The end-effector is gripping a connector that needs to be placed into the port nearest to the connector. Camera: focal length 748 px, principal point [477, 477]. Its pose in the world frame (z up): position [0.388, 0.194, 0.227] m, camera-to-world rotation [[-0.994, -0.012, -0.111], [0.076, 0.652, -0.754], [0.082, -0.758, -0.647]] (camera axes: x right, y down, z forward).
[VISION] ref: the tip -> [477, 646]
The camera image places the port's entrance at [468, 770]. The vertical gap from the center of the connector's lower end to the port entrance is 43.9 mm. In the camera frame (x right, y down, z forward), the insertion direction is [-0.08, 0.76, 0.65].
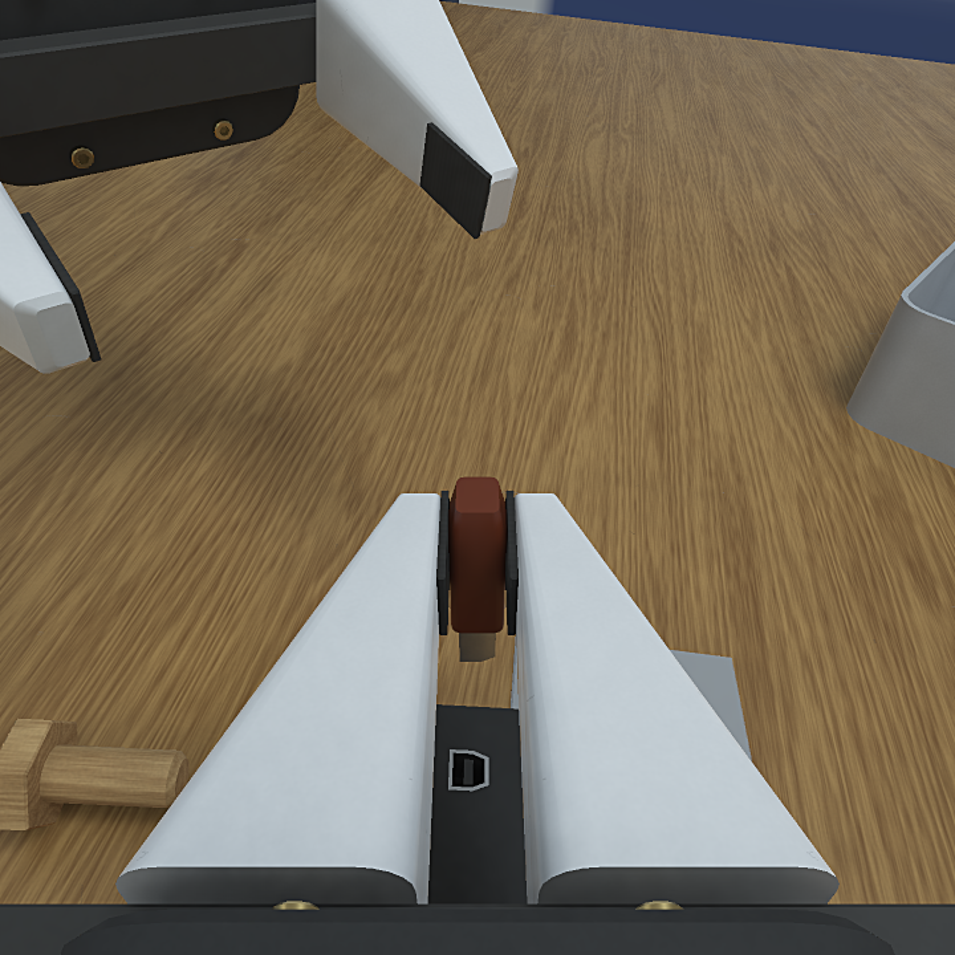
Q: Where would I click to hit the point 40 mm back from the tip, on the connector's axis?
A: [477, 504]

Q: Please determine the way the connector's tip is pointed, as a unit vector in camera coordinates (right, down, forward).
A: [0.00, 0.76, 0.65]

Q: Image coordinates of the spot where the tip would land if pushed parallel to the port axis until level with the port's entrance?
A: [462, 755]

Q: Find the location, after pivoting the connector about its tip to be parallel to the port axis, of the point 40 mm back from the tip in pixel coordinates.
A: [496, 505]

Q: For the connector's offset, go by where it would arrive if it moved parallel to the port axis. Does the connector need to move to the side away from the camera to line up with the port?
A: No

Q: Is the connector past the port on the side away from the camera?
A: Yes

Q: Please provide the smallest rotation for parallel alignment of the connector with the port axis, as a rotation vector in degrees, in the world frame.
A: [-1, -5, 0]

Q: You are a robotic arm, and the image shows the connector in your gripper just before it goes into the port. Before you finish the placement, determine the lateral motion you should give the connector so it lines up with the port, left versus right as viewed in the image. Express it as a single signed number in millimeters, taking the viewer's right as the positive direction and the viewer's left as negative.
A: +1.9 mm

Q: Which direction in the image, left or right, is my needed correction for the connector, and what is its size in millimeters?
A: Right, 1.9 mm

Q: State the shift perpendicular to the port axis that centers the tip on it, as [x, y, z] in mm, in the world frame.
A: [-1.2, 3.9, 0.0]

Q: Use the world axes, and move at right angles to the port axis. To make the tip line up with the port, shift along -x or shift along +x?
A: -x

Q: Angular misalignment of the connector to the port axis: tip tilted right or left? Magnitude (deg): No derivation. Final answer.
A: Right, 5°

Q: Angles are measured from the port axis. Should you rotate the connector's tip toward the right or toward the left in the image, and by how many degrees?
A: Toward the left, 5°

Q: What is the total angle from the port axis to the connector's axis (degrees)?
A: 5°
